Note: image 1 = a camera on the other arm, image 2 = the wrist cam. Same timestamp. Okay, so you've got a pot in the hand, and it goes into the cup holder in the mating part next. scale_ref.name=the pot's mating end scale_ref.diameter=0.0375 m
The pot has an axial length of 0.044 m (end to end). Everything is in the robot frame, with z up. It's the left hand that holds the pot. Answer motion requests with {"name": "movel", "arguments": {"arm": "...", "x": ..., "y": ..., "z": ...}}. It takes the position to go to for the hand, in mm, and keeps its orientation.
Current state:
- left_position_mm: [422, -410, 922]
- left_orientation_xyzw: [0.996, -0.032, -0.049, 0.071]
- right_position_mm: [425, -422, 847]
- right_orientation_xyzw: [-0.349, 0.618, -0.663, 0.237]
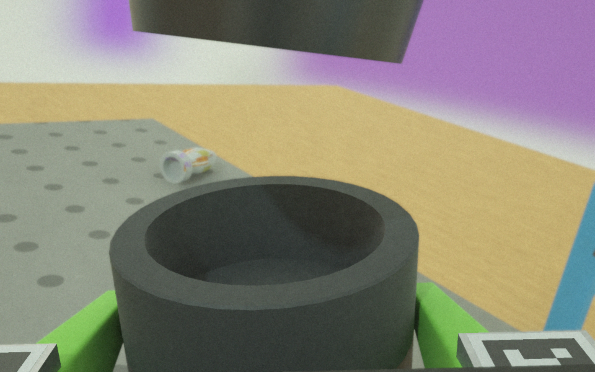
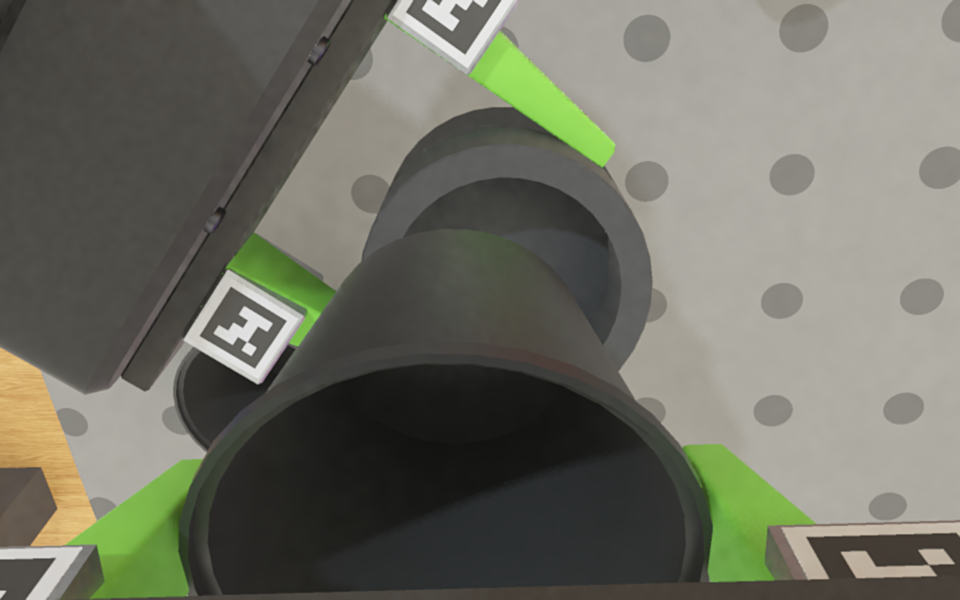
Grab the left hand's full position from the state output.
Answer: [422, -410, 922]
